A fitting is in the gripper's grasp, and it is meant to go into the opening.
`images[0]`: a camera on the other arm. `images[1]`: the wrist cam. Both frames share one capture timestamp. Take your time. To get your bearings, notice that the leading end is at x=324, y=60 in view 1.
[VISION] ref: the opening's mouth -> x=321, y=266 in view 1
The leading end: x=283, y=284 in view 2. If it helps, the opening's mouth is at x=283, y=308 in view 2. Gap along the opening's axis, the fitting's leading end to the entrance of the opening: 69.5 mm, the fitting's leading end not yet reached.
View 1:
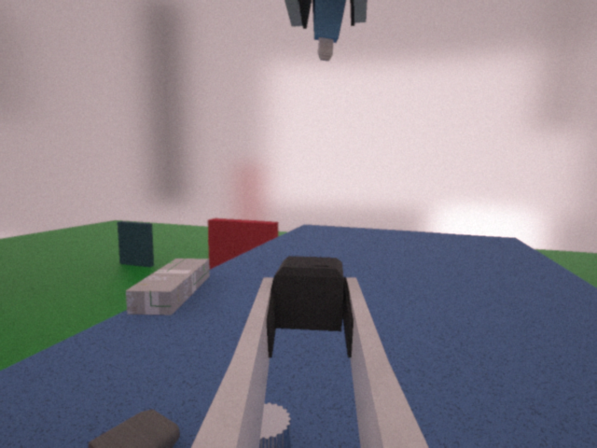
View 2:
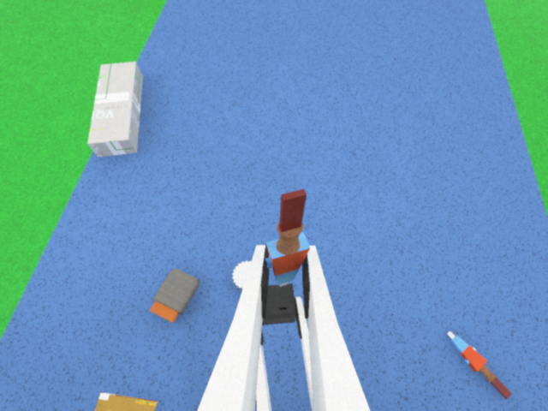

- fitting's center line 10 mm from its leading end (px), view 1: x=327, y=29
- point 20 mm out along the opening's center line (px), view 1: x=322, y=210
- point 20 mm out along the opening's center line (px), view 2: x=283, y=301
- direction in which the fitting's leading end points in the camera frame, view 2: [-0.05, 0.58, 0.82]
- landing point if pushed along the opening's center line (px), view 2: x=283, y=313
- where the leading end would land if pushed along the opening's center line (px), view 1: x=319, y=268
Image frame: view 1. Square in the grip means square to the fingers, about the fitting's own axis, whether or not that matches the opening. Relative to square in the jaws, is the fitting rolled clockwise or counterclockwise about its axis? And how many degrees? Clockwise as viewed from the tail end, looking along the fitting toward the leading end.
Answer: Hard to tell from this view: somewhere between 4 deg counterclockwise and 34 deg counterclockwise. A closer look or another angle would help.
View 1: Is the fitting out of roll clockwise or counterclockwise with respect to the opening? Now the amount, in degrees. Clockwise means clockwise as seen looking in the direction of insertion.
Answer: Unclear from this view: probably between 7 deg counterclockwise and 37 deg counterclockwise. I'd look again from closer, or from another side.
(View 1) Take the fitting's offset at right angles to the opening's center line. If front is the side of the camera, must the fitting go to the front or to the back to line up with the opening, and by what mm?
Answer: To the back, 3.3 mm.
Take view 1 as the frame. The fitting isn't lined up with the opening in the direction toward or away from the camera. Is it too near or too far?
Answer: Too near
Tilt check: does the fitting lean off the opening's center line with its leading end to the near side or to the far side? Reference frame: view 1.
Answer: near side
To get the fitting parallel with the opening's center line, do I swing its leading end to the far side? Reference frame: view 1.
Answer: yes
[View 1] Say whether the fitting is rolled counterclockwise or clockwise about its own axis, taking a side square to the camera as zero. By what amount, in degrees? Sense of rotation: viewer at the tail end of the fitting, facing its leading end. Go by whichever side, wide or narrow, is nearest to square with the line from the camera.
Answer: Unclear from this view: probably between 7 deg counterclockwise and 37 deg counterclockwise. A closer look or another angle would help.
